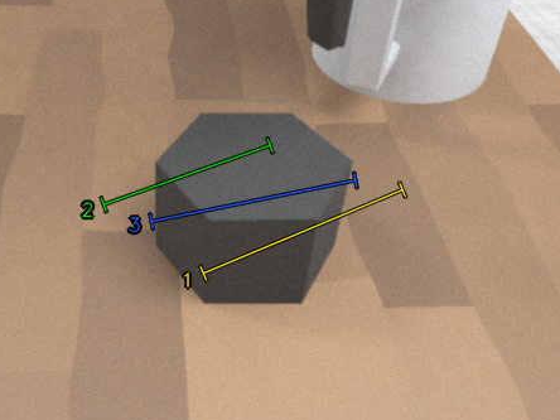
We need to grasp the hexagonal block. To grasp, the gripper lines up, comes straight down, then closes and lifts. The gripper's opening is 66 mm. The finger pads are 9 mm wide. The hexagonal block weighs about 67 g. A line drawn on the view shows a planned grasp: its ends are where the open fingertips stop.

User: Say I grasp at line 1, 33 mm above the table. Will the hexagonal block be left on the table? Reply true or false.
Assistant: true
